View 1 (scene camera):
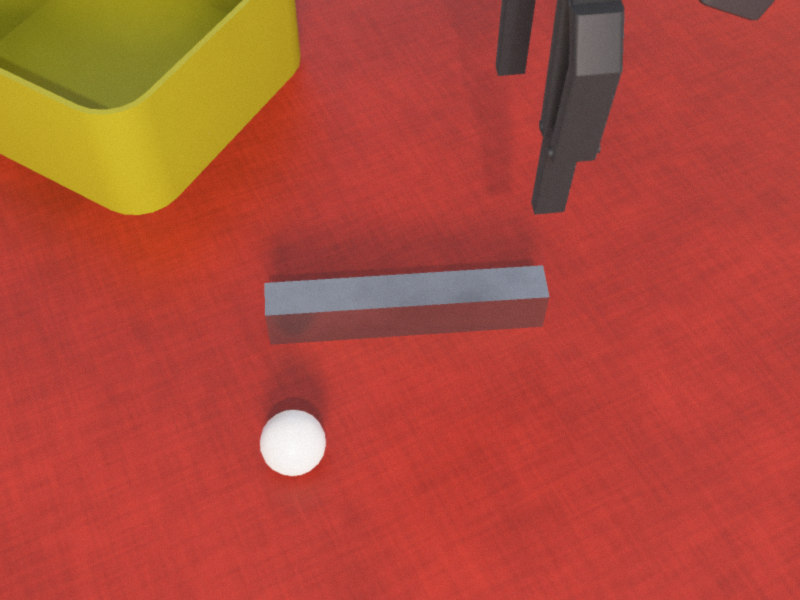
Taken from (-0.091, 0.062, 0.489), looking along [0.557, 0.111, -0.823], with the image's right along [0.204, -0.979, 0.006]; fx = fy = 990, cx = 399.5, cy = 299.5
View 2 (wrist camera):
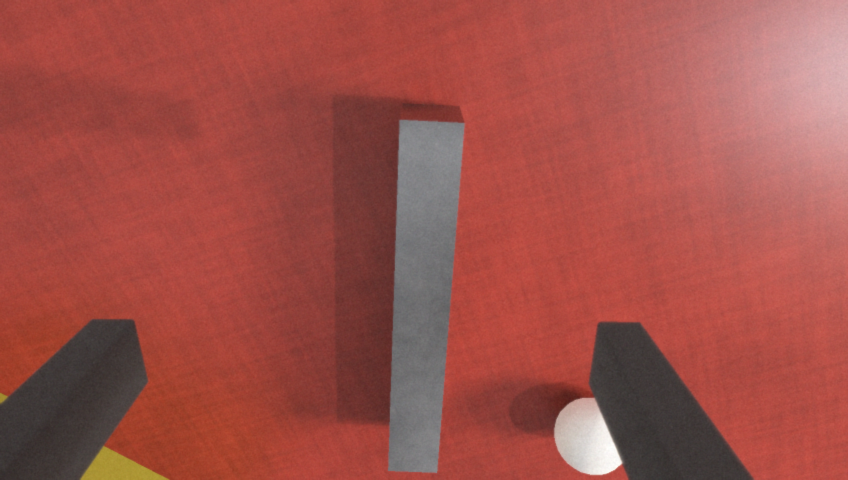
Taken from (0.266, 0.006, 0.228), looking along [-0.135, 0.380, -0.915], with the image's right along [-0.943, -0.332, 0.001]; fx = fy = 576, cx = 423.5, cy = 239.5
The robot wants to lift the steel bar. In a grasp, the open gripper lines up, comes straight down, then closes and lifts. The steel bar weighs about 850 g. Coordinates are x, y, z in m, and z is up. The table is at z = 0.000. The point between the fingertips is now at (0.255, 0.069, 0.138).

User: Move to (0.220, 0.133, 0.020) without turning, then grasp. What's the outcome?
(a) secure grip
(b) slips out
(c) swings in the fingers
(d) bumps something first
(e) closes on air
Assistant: a

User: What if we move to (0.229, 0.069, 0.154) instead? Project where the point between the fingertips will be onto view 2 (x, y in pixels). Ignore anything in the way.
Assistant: (508, 452)

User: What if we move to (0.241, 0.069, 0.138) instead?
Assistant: (439, 373)
